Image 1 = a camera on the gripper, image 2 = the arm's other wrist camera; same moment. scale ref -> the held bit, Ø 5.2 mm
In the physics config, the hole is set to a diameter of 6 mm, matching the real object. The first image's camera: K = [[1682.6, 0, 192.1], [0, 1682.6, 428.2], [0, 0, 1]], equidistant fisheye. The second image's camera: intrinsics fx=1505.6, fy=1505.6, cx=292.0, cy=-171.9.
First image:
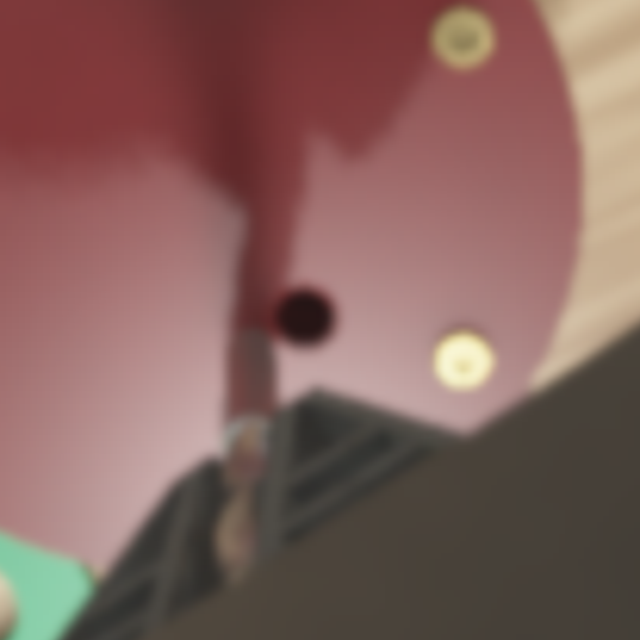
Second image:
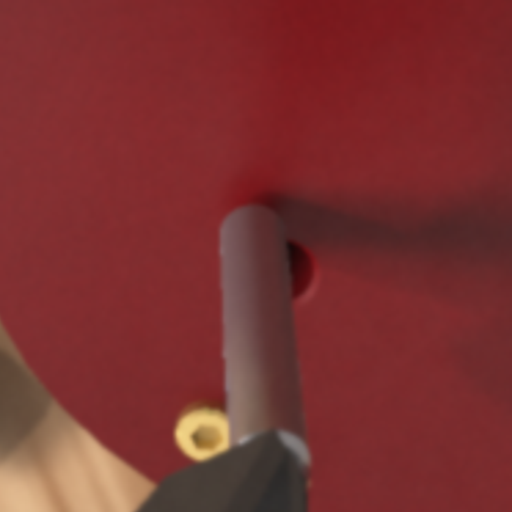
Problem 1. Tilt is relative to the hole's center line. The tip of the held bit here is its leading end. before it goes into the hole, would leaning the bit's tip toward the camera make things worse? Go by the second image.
yes
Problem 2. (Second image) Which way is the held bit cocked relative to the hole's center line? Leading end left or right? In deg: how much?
left, 3°
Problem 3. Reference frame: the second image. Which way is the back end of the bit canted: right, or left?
It's canted right.
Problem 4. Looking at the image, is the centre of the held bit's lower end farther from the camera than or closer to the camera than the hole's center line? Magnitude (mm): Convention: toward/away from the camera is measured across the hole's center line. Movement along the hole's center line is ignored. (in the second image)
closer, 5.5 mm
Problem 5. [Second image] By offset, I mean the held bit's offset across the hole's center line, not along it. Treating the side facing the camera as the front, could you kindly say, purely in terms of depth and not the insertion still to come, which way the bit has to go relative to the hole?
Toward the back
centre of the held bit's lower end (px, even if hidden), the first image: (250, 354)
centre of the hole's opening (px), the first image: (304, 318)
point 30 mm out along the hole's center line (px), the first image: (293, 445)
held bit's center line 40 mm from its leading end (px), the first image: (254, 516)
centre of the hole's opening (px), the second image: (278, 275)
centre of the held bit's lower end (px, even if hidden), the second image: (252, 229)
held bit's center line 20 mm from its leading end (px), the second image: (265, 400)
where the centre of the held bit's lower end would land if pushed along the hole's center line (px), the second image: (252, 216)
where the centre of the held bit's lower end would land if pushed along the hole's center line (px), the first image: (251, 346)
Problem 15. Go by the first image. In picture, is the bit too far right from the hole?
No
